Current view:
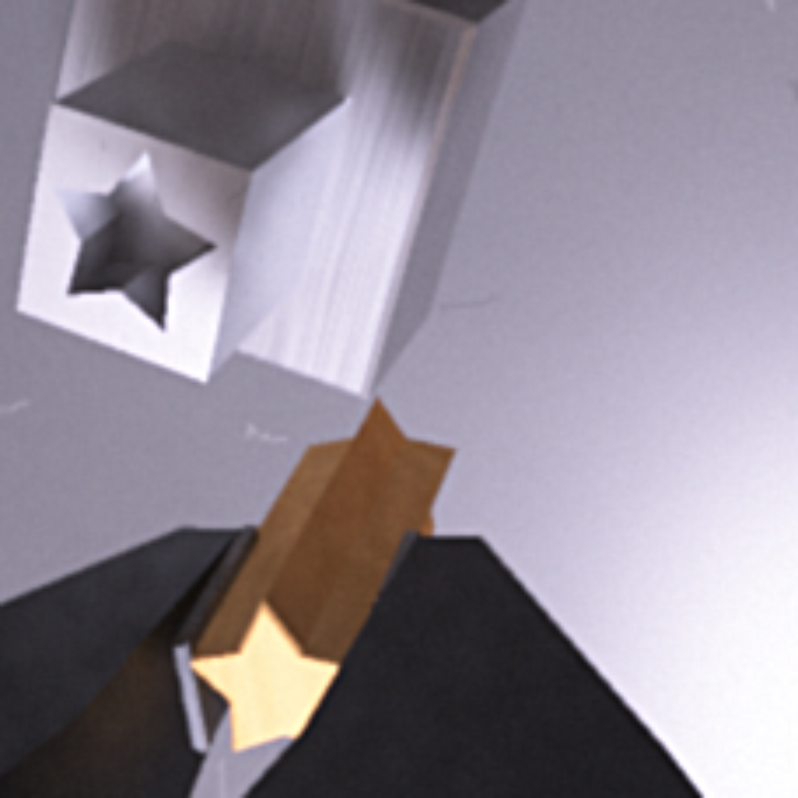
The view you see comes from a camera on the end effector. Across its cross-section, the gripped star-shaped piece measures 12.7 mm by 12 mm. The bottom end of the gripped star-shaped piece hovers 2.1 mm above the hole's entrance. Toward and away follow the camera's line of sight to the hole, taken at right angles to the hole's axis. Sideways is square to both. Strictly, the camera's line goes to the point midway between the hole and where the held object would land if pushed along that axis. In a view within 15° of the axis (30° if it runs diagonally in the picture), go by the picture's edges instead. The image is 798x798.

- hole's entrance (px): [128, 243]
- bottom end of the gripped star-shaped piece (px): [385, 468]
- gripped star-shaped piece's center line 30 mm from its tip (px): [286, 668]
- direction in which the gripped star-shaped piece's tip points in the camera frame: [0.04, -0.46, 0.89]
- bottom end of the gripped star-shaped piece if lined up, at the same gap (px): [117, 252]
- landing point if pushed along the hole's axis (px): [392, 456]
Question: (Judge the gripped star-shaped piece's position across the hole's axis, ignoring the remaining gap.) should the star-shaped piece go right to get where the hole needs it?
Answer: no
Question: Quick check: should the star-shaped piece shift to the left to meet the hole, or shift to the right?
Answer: It should shift to the left.
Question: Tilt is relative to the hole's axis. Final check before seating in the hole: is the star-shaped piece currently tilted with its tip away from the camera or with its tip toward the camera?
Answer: It is tilted with its tip 3° away from the camera.
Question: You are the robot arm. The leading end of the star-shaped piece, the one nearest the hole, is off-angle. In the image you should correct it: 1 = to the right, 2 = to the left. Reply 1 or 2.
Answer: 1
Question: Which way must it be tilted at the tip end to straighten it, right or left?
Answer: right
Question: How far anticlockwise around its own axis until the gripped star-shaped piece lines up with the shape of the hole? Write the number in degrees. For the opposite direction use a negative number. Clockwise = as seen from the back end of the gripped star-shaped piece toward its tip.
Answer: -19
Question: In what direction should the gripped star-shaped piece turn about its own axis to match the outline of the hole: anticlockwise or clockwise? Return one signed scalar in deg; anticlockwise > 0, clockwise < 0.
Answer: -19
